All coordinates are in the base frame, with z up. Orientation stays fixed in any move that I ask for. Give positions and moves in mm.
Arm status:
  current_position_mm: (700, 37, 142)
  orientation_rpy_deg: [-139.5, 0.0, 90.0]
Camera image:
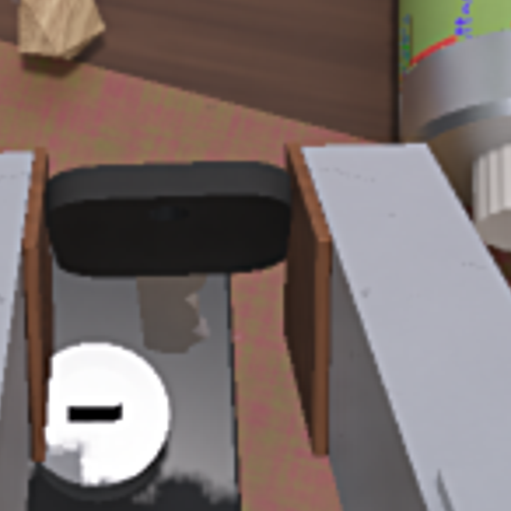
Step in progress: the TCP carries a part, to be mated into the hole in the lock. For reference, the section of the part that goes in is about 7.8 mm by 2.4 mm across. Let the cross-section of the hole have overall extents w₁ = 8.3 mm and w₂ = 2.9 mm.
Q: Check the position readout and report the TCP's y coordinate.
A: 37 mm

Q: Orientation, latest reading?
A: [-139.5, 0.0, 90.0]

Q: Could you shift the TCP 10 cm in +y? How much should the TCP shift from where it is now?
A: (0, 100, 0)
